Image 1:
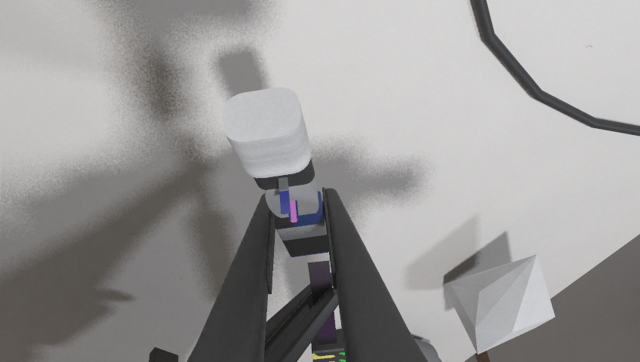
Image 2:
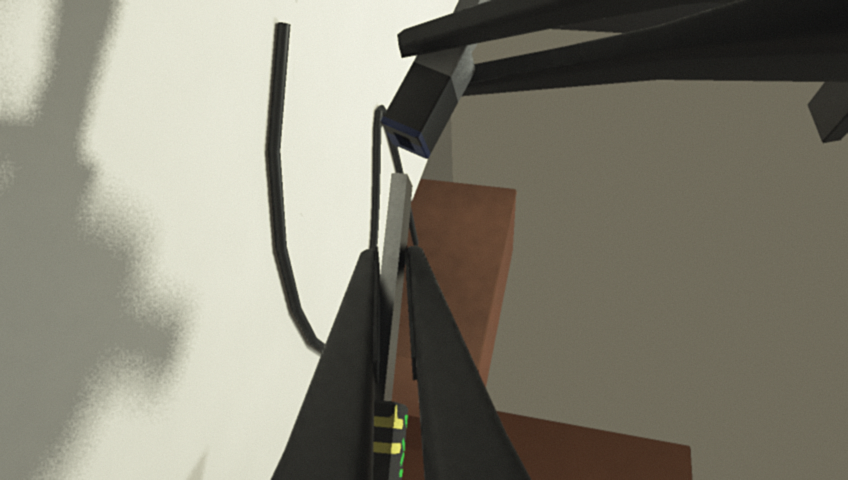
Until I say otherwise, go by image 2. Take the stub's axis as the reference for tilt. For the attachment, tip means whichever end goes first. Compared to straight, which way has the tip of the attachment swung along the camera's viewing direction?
Away from the camera
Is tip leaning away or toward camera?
away
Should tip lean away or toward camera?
toward
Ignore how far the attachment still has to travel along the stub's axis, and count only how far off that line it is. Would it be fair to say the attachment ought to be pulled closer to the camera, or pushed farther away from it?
pushed
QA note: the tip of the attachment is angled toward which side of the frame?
Left
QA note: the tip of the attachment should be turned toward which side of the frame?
Right
